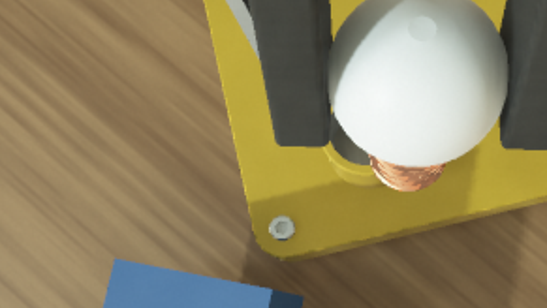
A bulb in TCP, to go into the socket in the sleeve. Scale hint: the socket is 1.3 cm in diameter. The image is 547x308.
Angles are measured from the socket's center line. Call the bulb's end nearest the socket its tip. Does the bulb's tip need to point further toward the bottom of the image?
No
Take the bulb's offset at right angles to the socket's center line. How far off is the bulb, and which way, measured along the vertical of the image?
7.7 mm toward the bottom
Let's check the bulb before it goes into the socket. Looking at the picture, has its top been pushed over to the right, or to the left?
Right
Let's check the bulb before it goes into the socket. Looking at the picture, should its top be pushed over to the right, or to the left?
Left
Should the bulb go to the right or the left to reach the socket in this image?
The left
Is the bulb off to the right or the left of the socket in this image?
The right
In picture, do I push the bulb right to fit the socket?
No
